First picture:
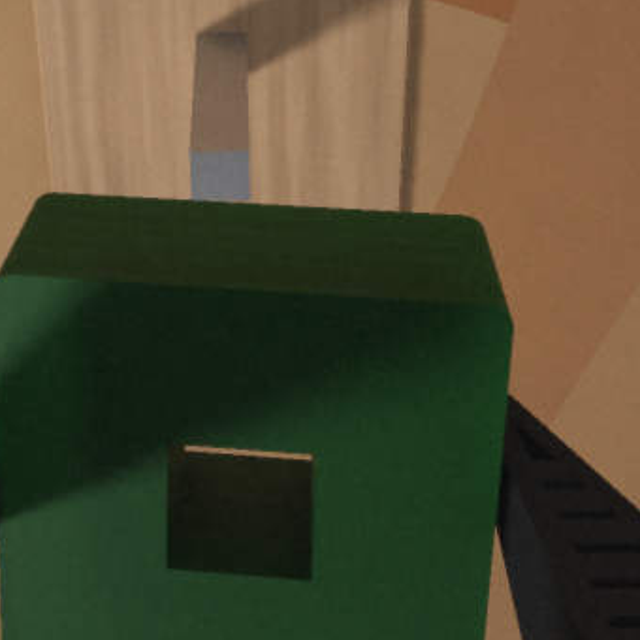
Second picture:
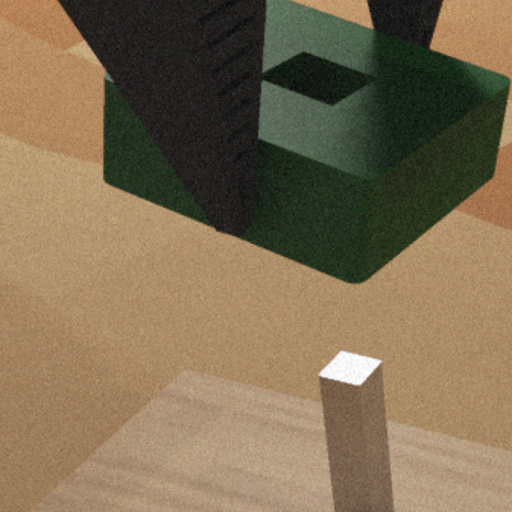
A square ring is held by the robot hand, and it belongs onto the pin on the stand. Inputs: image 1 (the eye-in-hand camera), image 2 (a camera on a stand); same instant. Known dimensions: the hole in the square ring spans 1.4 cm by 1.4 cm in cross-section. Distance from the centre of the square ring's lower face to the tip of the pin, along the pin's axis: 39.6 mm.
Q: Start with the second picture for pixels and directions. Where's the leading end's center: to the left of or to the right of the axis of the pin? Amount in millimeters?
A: Left, 3.9 mm
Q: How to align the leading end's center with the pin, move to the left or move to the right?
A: Right
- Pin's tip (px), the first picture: (220, 176)
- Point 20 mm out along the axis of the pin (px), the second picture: (340, 272)
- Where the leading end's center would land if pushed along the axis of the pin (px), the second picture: (329, 375)
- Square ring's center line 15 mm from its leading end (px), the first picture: (241, 493)
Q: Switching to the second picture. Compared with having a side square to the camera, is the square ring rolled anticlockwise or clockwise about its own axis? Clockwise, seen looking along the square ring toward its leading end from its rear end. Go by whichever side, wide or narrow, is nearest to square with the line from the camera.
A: Clockwise
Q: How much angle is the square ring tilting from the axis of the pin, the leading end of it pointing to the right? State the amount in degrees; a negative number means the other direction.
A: -10
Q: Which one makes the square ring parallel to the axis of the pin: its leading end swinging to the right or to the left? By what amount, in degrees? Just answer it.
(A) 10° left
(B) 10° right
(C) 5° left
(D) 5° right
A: B
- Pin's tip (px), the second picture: (350, 368)
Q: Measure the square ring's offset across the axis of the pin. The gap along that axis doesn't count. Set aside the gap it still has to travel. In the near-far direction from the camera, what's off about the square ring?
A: It's too near the camera.
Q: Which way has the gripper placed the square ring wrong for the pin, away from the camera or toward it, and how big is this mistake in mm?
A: Toward the camera, 1.8 mm.
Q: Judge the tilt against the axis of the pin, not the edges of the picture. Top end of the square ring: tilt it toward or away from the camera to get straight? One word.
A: away
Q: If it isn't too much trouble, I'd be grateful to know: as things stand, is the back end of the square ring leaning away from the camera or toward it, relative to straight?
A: Toward
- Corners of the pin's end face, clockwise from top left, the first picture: (189, 151), (249, 150), (250, 200), (191, 201)
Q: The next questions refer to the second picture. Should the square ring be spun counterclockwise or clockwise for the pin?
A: Counterclockwise
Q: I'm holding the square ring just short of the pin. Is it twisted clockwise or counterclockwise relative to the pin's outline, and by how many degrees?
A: Clockwise, 2 degrees.
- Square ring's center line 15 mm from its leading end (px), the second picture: (315, 94)
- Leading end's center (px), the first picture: (249, 400)
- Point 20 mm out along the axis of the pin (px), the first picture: (218, 268)
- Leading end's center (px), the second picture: (307, 177)
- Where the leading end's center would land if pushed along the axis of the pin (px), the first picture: (245, 189)
